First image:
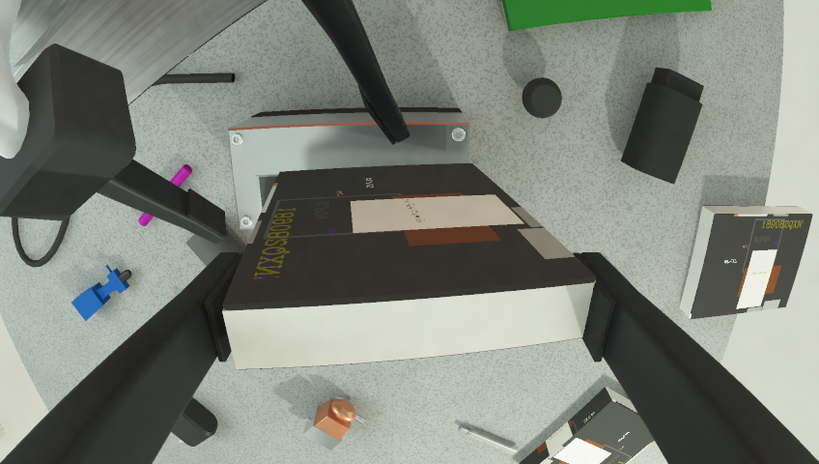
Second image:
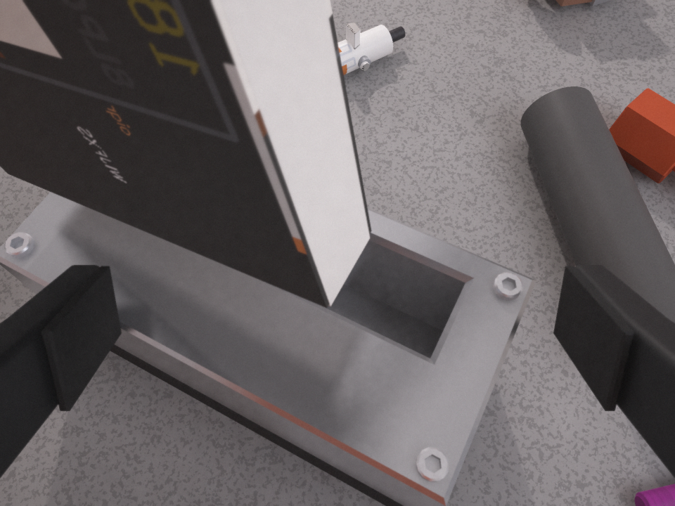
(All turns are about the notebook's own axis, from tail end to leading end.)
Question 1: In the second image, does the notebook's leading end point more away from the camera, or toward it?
Away

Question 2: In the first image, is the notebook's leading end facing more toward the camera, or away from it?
Away
